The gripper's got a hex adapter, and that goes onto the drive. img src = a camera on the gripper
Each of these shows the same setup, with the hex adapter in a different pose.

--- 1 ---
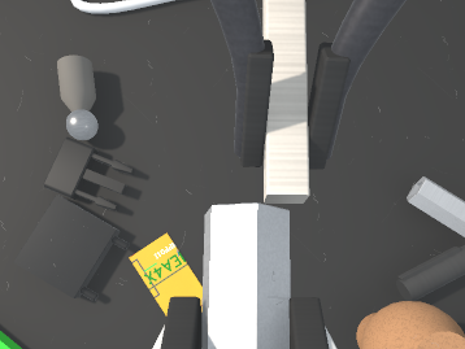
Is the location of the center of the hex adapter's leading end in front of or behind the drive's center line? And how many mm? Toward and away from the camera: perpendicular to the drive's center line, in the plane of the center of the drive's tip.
Behind, 3.5 mm
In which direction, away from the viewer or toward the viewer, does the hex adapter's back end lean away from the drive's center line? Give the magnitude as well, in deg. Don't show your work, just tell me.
Toward, 1.2 degrees
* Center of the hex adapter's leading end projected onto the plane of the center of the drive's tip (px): (245, 202)
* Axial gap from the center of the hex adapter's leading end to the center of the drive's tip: 2.2 mm

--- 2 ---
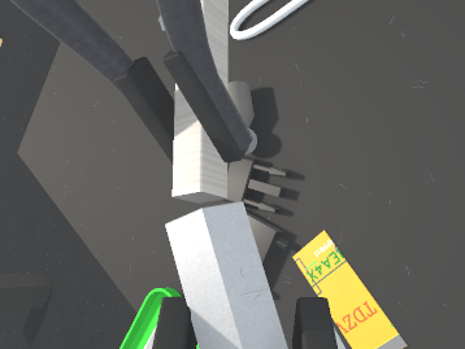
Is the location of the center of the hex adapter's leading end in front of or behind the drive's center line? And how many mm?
Behind, 1.8 mm
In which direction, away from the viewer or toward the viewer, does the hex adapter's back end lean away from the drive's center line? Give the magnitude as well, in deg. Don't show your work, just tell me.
Toward, 1.9 degrees
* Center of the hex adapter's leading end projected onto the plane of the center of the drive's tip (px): (206, 199)
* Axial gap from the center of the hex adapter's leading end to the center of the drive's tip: 4.0 mm

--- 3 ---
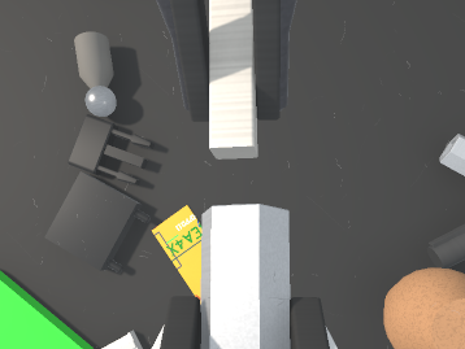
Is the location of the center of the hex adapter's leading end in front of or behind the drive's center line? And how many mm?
Behind, 9.6 mm
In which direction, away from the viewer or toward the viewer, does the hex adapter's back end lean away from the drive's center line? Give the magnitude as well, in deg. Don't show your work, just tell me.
Toward, 2.7 degrees
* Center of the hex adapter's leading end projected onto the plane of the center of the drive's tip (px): (243, 163)
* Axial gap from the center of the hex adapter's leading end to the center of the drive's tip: 11.6 mm

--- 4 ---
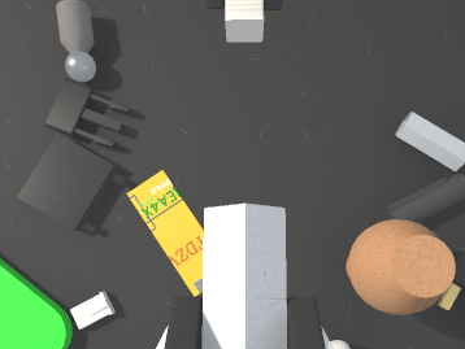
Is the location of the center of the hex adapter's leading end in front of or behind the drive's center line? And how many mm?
In front, 0.1 mm
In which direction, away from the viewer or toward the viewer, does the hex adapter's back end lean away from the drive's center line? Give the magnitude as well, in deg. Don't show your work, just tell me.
0.0 degrees
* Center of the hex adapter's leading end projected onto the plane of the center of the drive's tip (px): (244, 31)
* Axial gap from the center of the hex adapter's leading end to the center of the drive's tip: 46.5 mm

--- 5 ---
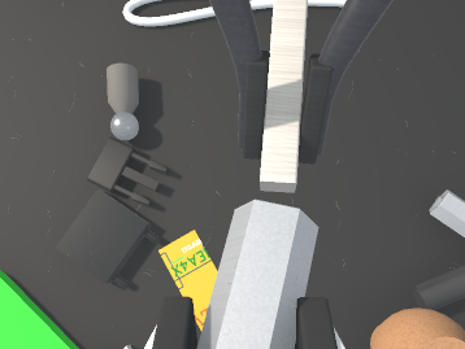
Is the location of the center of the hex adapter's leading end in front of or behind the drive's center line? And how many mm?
In front, 6.7 mm
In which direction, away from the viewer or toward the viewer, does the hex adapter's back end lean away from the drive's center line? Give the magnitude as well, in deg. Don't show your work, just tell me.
Toward, 8.5 degrees
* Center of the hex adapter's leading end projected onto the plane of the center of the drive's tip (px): (278, 179)
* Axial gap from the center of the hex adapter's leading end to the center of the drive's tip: 9.5 mm

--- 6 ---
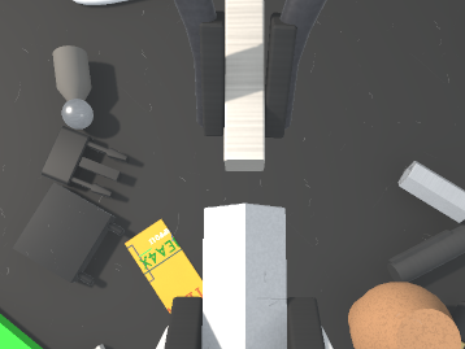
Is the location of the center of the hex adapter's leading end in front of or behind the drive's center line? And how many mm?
0.0 mm
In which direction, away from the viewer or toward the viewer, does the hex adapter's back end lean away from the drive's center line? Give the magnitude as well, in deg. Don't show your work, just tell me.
0.0 degrees
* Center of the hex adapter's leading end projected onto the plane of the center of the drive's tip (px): (244, 165)
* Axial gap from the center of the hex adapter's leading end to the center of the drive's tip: 11.2 mm

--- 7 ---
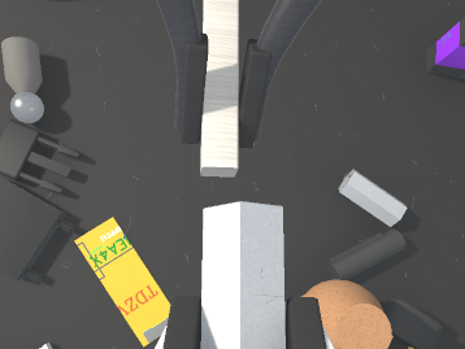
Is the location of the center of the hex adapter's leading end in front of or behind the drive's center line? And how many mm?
In front, 9.6 mm
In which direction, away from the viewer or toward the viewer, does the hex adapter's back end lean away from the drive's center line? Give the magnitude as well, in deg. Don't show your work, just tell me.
Toward, 3.5 degrees
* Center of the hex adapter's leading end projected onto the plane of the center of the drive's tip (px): (244, 161)
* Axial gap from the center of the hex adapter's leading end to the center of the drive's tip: 12.6 mm

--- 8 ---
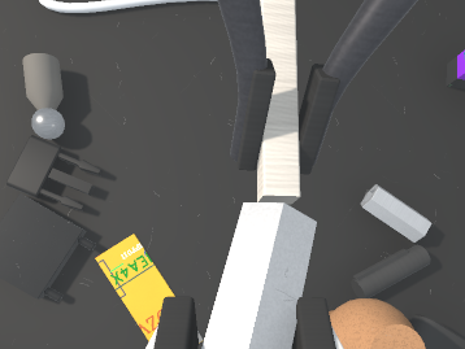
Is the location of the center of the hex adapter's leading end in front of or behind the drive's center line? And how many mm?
In front, 1.3 mm
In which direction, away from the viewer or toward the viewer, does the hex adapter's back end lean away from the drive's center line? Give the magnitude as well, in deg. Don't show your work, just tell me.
Toward, 15.7 degrees
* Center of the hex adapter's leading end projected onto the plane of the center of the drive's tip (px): (276, 198)
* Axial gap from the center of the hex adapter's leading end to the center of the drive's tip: 5.4 mm
